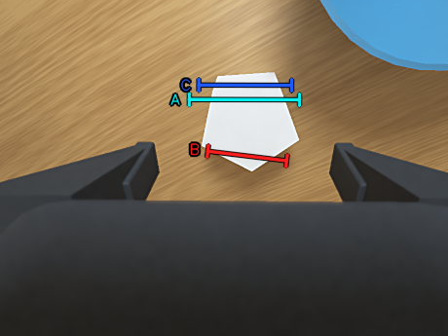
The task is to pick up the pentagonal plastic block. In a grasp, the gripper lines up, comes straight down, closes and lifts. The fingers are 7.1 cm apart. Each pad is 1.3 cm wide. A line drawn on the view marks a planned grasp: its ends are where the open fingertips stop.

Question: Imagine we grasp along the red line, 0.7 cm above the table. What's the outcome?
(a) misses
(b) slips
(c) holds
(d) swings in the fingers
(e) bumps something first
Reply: b
